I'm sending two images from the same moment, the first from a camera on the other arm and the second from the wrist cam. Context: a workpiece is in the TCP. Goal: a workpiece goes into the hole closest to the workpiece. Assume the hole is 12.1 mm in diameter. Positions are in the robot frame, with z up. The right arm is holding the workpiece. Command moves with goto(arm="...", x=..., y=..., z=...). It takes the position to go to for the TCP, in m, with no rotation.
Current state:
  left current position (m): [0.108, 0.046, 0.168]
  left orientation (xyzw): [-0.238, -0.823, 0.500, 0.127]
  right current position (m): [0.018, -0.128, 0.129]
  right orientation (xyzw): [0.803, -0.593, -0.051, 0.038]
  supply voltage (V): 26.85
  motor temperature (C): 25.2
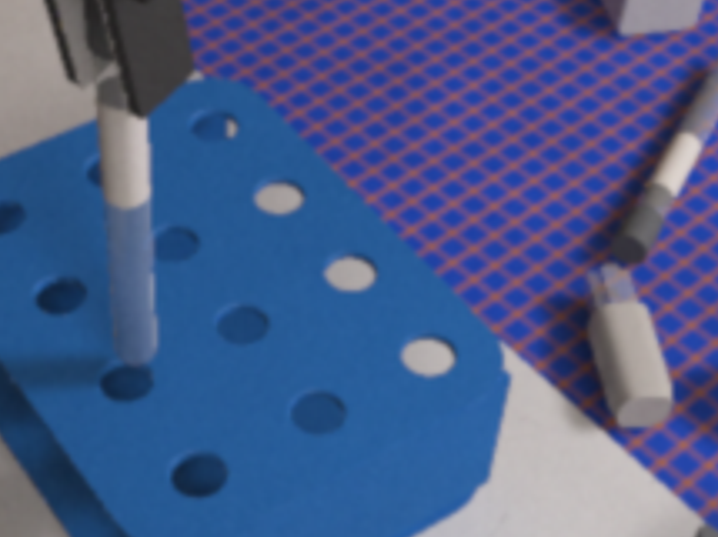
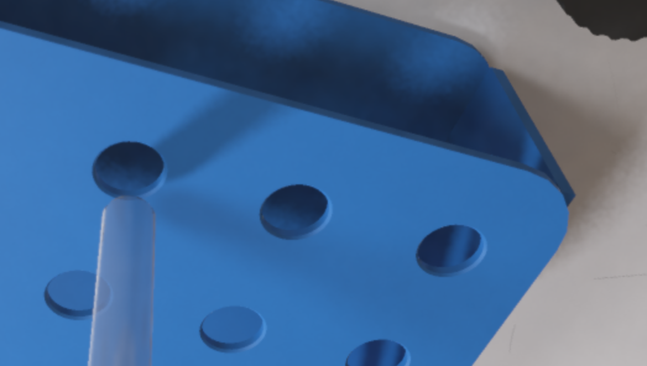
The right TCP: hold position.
goto(arm="right", x=0.018, y=-0.128, z=0.129)
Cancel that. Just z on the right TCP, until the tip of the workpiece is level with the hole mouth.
goto(arm="right", x=0.018, y=-0.128, z=0.123)
